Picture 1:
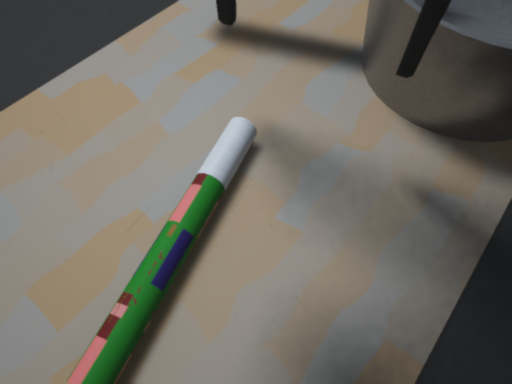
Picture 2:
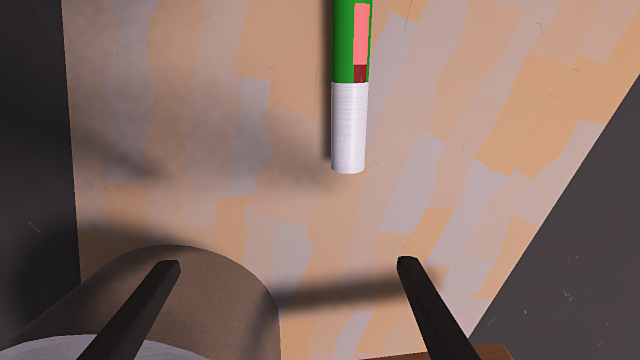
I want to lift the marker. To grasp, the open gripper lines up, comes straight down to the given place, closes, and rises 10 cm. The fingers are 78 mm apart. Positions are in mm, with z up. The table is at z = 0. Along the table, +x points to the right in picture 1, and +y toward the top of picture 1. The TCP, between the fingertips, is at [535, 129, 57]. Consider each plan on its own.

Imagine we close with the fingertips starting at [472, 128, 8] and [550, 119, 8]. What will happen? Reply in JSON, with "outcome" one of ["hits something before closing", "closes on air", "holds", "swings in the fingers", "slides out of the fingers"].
{"outcome": "slides out of the fingers"}

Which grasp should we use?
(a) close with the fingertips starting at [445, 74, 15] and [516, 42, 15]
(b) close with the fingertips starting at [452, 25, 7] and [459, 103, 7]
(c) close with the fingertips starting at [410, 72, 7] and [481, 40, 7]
(c)

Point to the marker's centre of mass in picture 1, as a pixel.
[180, 232]

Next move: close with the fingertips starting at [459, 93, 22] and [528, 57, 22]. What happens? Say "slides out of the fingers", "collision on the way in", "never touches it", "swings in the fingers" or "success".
never touches it

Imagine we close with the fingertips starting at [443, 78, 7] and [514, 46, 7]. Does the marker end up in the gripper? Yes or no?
Yes

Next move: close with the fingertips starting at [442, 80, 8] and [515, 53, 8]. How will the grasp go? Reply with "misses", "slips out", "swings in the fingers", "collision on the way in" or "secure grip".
secure grip

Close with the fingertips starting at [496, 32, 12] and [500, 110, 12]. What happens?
A finger hits the marker on the way in.
